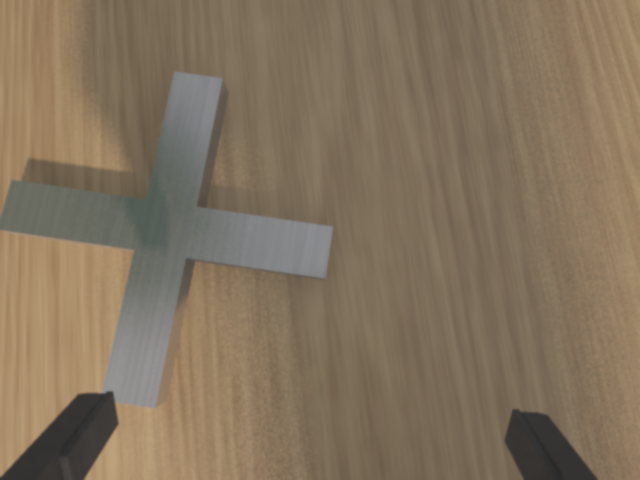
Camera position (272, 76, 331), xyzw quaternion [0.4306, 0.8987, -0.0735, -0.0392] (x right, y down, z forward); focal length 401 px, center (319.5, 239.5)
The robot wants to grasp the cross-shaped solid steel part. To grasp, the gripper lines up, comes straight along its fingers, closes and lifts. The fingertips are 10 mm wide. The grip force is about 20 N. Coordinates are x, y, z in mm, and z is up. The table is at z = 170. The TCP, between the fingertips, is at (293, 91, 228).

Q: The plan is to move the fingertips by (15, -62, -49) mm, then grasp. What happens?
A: It's held firmly, and lifts cleanly.

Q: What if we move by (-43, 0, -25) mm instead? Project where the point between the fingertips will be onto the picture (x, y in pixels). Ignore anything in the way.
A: (398, 282)

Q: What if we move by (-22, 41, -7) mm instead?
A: (488, 443)

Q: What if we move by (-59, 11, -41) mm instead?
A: (439, 271)

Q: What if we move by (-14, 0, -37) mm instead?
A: (339, 353)

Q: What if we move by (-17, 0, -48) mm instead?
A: (342, 343)
